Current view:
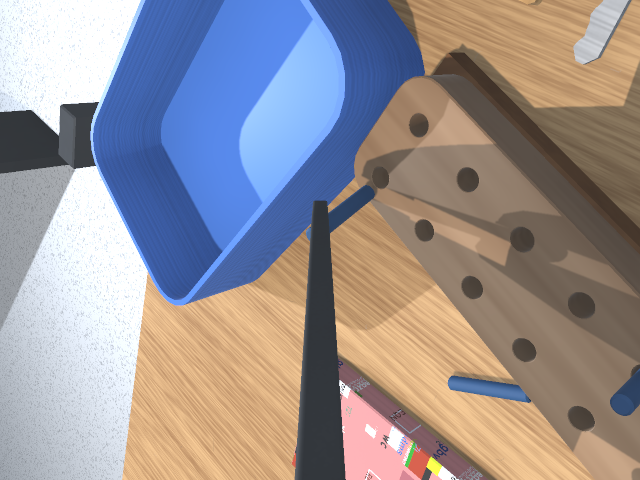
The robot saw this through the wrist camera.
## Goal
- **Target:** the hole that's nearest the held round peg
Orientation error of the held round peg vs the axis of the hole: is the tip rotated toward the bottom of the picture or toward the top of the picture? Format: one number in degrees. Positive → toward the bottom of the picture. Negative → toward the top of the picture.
-16.6

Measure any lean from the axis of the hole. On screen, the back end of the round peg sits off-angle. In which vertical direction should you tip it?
Up

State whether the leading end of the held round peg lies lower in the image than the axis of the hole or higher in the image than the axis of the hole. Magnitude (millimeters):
lower, 3.4 mm

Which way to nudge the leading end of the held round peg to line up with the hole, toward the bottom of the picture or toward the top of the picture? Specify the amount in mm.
up, 3.4 mm

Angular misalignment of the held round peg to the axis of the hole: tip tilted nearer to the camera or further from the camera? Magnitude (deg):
further, 1.2°

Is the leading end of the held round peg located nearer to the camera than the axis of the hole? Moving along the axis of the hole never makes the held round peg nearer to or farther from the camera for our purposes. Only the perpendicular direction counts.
no

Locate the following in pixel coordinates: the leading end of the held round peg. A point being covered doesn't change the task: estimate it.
[369, 191]

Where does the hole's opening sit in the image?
[380, 177]

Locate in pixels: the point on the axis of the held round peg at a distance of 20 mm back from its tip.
[332, 220]

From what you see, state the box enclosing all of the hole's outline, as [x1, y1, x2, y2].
[371, 166, 388, 188]

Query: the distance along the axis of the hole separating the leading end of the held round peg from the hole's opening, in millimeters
0.7 mm

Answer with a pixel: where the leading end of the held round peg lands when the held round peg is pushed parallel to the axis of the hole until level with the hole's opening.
[370, 191]

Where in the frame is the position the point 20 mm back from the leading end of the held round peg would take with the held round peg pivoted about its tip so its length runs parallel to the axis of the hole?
[325, 202]
